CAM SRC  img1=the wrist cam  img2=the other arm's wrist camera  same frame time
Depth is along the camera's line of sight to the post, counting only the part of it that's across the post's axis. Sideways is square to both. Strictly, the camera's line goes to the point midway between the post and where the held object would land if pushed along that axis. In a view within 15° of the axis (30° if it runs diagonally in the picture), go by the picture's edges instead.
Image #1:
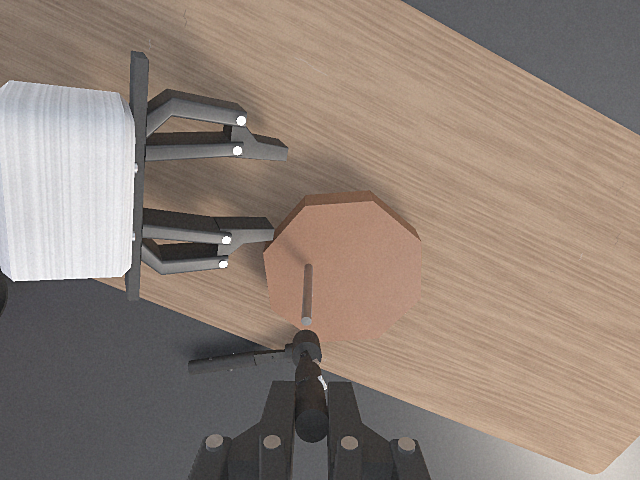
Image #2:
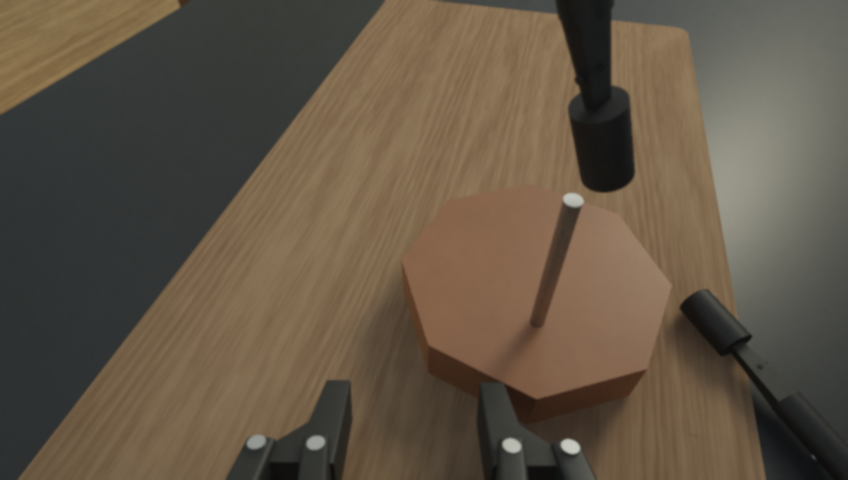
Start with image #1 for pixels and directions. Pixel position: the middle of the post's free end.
x=306, y=321
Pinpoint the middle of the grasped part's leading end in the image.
x=305, y=342
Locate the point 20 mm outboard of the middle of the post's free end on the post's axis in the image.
x=305, y=346
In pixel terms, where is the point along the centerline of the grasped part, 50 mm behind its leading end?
x=308, y=379
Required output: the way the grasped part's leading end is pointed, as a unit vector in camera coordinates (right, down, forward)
[-0.05, -0.07, 1.00]
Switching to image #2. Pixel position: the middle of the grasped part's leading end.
x=607, y=174
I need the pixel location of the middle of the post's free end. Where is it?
x=573, y=199
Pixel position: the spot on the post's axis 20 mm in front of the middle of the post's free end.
x=592, y=136
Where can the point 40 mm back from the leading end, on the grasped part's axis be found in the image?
x=588, y=27
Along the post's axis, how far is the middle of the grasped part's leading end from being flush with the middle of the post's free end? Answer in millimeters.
7 mm
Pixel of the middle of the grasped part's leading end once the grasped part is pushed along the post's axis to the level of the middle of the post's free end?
x=599, y=196
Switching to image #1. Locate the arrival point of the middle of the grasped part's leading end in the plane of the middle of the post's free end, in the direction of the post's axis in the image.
x=306, y=333
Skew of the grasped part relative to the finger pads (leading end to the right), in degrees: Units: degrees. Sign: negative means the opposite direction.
-2.3
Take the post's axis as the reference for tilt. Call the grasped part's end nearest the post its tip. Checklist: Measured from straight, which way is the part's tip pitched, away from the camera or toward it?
The tip is pitched 20.3° away from the camera.
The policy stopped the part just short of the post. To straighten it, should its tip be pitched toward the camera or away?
Its tip should be pitched toward the camera.
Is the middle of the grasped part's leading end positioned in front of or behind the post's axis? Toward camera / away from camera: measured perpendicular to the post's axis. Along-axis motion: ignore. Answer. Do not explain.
Behind
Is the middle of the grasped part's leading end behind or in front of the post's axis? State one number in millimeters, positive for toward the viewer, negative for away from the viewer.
-7
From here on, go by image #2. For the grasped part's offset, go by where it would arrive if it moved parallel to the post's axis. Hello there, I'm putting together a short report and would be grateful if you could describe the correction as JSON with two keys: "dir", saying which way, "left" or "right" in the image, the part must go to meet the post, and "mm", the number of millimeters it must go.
{"dir": "left", "mm": 6}
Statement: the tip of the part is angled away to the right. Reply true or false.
true
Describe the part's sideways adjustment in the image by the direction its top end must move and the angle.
Right, 18.1°
